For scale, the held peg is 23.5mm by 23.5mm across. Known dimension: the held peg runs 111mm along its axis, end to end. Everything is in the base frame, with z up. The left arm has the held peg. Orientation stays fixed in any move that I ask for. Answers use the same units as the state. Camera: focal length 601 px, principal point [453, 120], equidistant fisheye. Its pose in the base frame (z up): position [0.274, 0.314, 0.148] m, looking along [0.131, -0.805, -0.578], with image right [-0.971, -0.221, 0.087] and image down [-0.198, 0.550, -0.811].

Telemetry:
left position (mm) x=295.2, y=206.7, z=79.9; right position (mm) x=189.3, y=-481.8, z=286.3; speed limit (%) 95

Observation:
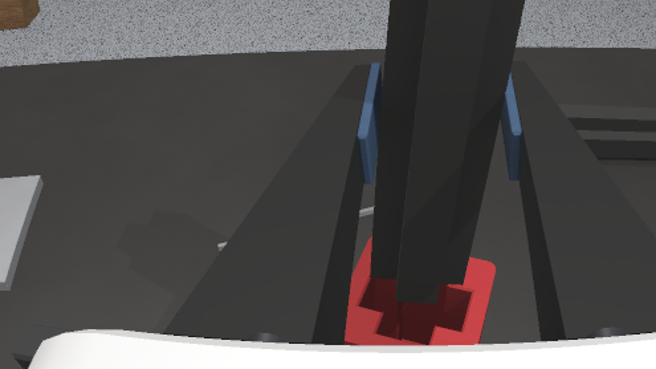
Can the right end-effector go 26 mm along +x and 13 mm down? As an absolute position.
x=215.3, y=-481.8, z=273.3
